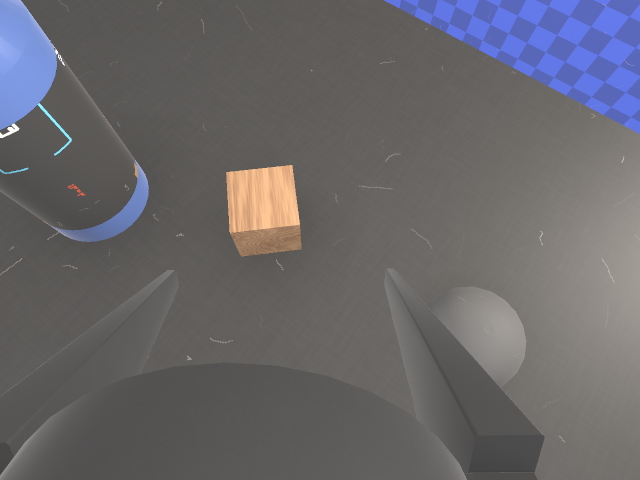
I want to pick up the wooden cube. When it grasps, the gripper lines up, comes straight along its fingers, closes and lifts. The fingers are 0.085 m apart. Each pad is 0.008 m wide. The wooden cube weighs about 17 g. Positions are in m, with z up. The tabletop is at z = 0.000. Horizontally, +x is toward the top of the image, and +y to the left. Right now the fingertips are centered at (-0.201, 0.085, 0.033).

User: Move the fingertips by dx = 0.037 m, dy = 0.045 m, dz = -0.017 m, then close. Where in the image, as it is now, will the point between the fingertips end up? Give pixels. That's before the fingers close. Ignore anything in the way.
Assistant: (193, 213)

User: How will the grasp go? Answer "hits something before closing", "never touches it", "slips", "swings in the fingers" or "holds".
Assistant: hits something before closing

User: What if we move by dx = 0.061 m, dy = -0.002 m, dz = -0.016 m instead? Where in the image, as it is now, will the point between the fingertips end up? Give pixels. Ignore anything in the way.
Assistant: (292, 168)

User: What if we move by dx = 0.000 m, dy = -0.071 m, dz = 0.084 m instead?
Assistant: (568, 171)

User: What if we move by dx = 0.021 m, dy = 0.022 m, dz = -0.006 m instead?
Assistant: (234, 234)
